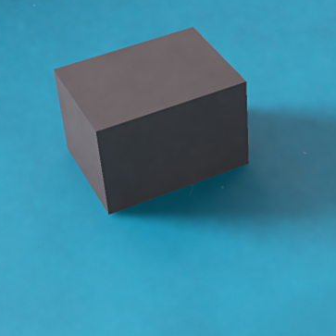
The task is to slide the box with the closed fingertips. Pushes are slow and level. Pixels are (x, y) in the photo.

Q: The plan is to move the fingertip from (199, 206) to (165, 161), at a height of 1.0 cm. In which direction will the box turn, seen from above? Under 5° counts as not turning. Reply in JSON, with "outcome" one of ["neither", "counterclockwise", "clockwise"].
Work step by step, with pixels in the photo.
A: In the photo, it goes mostly up.
The center of mass is at (152, 117). Projected to the push's height, it's at (155, 144).
The push's line passes through the center of mass.
Pushing up, through the center of mass, slides it with almost no turn.
Answer: {"outcome": "neither"}
